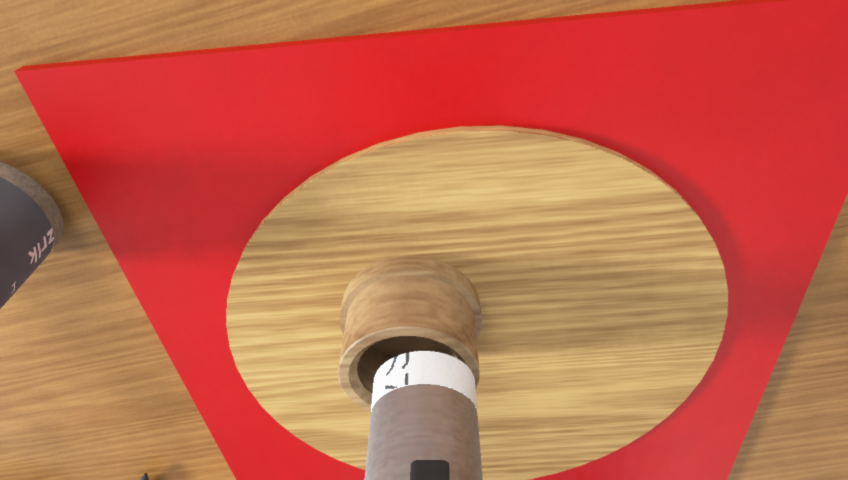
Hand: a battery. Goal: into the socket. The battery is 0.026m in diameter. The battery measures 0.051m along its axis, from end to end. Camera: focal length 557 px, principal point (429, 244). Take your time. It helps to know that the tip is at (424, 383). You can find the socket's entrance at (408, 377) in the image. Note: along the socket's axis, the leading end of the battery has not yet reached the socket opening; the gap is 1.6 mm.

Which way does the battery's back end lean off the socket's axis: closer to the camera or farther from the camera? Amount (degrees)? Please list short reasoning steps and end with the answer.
If it were straight, the battery would be seen about 51° from end-on
It's seen about 52° from end-on
Its back end leans 52 - 51 = 1° farther from the camera, so its tip points closer to the camera
Answer: 1° farther
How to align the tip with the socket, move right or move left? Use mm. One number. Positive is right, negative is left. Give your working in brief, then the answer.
Tip at (424, 383), socket at (408, 377)
Gap along the axis ≈ 1.6 mm
Pushed straight in, it lands at (424, 378)
Its miss has a component of 15.7 px right
Scale that way ≈ 3.84 px/mm
Offset = 15.7 / 3.84 = 4.1 mm
Answer: -4.1
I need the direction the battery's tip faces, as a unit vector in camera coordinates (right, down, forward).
[0.00, -0.62, 0.78]
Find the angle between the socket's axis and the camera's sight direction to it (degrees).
50
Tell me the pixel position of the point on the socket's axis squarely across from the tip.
(408, 382)
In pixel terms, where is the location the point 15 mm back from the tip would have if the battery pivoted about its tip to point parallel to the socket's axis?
(424, 433)
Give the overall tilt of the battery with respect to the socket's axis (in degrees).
2
